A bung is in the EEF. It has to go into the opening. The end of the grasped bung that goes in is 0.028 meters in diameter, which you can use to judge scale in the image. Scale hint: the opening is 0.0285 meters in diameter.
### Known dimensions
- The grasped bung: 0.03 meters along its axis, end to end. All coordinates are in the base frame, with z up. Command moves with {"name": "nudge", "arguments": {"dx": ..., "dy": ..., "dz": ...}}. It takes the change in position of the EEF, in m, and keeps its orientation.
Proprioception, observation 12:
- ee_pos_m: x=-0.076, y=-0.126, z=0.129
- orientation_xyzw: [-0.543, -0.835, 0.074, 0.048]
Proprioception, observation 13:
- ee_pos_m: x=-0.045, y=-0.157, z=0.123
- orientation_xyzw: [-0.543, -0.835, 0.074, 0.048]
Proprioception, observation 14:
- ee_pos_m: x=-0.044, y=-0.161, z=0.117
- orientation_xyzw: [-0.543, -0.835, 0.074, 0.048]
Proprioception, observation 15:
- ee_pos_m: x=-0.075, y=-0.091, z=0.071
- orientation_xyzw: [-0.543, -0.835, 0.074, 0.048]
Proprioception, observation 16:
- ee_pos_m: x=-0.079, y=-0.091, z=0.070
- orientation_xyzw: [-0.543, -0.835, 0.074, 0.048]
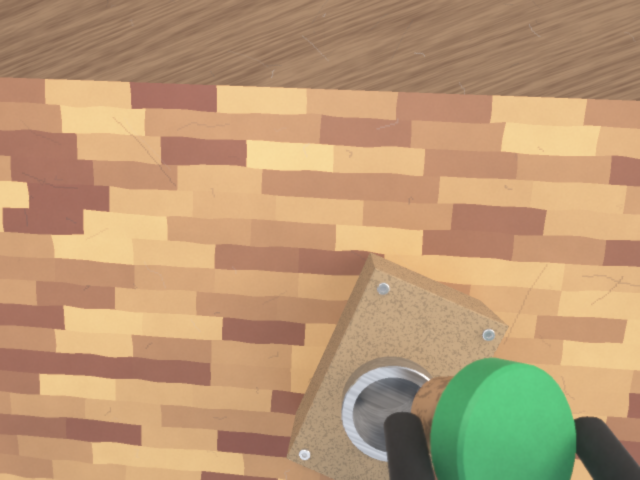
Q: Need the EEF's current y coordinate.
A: -0.091

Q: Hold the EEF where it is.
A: {"name": "nudge", "arguments": {"dx": 0.000, "dy": 0.000, "dz": 0.000}}

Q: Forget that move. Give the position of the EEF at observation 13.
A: x=-0.045, y=-0.157, z=0.123

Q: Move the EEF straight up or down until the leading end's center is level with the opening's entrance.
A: {"name": "nudge", "arguments": {"dx": 0.000, "dy": 0.000, "dz": -0.017}}

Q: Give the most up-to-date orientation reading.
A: [-0.543, -0.835, 0.074, 0.048]
